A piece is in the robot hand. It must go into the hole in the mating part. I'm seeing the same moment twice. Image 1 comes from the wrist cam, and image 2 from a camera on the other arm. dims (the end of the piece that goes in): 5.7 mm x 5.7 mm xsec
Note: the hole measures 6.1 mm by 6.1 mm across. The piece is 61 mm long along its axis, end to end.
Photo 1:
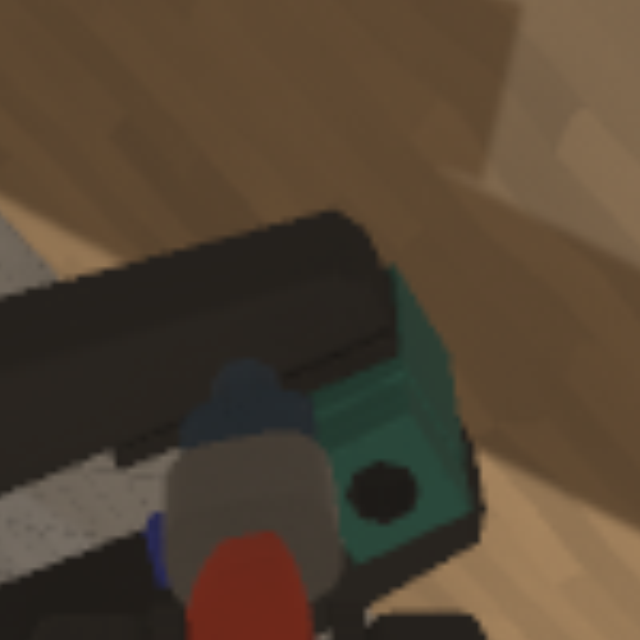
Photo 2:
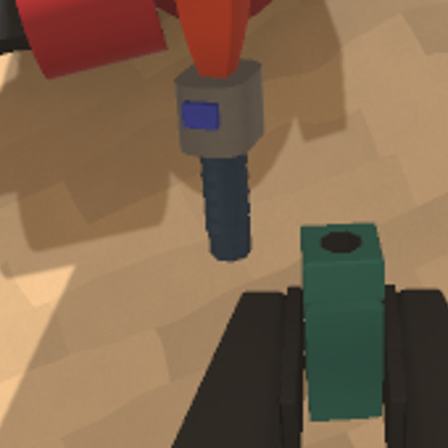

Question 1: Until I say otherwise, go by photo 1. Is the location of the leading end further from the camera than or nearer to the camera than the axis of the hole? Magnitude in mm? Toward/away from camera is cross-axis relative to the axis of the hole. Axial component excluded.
Nearer, 12.5 mm
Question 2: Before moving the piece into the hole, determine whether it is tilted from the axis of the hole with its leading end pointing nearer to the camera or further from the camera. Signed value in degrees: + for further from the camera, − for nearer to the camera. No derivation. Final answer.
+1
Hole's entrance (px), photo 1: (383, 493)
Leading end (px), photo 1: (246, 386)
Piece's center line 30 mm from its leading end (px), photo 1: (253, 571)
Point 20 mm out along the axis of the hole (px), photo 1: (392, 618)
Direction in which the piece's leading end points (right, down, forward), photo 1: [-0.04, -0.38, 0.93]
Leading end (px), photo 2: (231, 252)
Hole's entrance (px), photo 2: (340, 241)
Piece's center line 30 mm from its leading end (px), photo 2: (217, 57)
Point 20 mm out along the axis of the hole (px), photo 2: (339, 122)
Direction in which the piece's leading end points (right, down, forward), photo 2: [0.02, 0.95, 0.33]
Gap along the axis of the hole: 1.8 mm
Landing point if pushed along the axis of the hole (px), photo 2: (231, 263)
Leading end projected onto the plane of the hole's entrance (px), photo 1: (246, 376)
